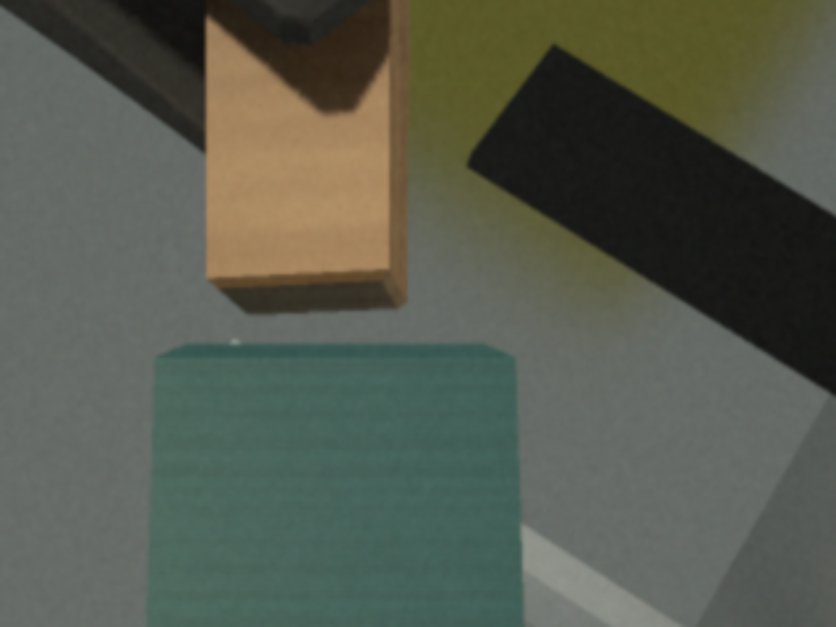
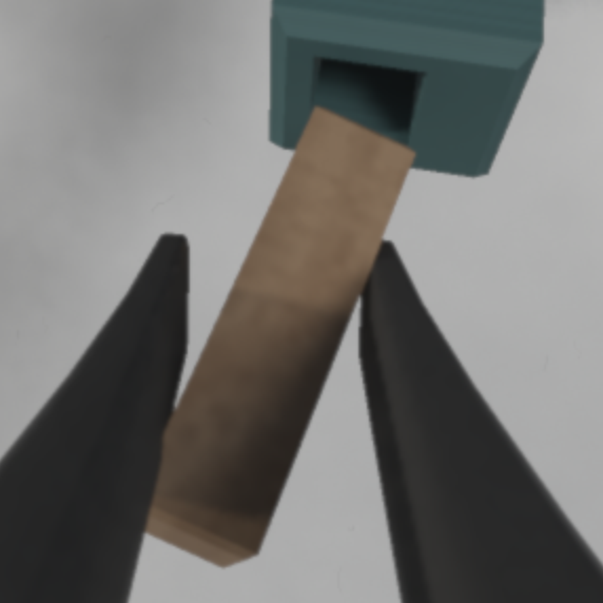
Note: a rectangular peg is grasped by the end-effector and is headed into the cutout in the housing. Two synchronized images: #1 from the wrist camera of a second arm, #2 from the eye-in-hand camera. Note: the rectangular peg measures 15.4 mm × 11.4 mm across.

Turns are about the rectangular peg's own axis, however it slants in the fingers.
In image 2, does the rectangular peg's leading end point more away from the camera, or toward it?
away
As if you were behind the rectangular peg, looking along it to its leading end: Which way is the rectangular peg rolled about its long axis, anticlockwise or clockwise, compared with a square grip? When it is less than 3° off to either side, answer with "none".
clockwise
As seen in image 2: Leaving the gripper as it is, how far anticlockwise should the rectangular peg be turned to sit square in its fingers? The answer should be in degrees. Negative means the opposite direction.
+11
